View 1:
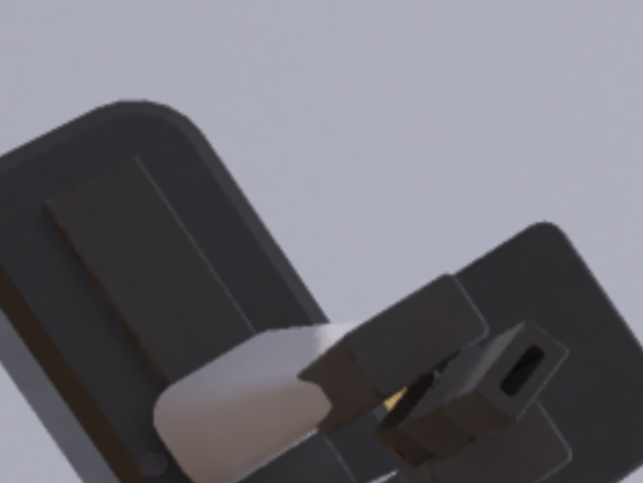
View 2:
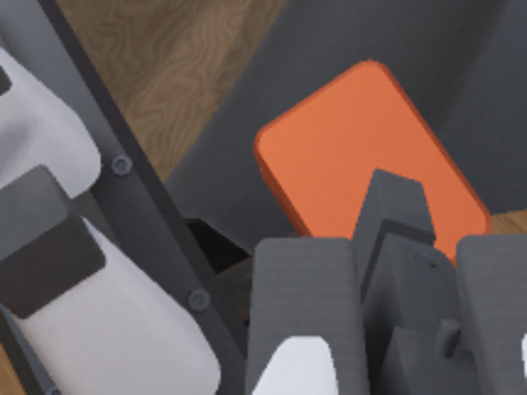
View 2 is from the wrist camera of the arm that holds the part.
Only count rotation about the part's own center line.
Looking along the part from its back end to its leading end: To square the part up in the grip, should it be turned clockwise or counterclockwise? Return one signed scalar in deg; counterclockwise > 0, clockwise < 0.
19
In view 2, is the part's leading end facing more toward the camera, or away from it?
Away
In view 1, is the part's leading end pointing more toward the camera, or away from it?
Toward
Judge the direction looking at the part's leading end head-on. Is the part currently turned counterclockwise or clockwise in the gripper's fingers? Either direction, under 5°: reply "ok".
Counterclockwise
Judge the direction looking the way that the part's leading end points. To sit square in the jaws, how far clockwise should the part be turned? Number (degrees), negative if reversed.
-19
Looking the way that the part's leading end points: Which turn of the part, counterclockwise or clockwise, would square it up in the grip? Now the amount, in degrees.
19° counterclockwise
